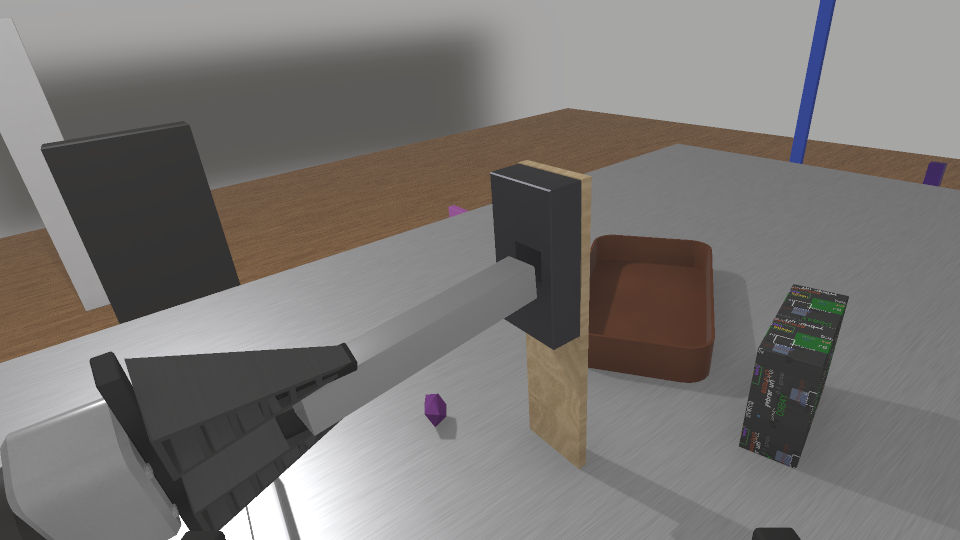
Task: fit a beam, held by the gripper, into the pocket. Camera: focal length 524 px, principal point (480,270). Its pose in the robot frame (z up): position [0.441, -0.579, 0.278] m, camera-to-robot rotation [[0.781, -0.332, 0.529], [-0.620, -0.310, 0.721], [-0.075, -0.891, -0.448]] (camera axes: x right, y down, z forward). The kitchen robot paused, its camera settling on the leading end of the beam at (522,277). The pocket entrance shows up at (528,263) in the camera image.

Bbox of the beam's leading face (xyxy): [507, 255, 537, 299]
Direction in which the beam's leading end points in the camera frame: [0.75, -0.40, 0.53]
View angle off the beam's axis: 54°
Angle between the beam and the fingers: 6°
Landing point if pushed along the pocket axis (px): (531,273)
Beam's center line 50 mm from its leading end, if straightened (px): (443,310)
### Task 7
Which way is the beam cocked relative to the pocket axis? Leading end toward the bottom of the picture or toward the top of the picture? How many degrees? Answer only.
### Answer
Up, 6°
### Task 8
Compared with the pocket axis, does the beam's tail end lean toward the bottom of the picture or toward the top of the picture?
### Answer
Down
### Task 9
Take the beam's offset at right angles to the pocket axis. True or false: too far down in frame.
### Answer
True
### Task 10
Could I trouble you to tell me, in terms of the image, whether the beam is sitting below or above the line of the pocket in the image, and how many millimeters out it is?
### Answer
Below, 5 mm
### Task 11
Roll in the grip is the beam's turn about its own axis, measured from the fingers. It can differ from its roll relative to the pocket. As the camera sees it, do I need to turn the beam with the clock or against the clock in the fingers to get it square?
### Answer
with
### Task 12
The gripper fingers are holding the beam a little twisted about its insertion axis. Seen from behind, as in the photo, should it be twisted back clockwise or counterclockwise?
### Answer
Clockwise
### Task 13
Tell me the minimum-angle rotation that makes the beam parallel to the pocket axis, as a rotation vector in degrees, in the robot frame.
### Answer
[0, 4, -5]
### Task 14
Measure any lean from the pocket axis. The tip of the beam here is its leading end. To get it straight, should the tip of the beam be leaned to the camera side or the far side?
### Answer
Lean it 2° to the camera side.
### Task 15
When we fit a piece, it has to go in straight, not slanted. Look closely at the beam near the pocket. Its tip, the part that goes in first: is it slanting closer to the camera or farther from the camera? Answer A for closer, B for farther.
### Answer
B
